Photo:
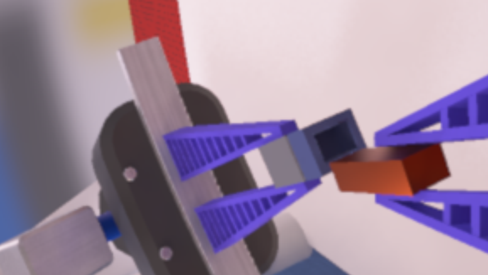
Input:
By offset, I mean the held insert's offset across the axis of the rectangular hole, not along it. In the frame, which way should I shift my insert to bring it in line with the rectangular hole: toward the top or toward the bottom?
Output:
top

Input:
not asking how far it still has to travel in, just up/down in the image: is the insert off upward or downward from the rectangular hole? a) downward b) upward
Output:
a

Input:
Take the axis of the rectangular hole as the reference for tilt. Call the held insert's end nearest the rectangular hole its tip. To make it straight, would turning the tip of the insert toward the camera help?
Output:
Yes

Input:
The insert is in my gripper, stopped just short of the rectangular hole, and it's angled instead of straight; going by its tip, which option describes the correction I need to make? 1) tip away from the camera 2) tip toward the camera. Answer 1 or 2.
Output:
2

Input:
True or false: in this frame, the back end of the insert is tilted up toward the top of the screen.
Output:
False

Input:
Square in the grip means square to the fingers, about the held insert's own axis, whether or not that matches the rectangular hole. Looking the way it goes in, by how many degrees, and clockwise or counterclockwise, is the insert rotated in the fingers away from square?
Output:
It's rotated 20.4° counterclockwise away from square.

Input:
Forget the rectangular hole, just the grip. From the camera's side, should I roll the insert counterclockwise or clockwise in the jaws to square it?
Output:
clockwise

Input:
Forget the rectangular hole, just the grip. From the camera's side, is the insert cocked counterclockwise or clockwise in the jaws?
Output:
counterclockwise
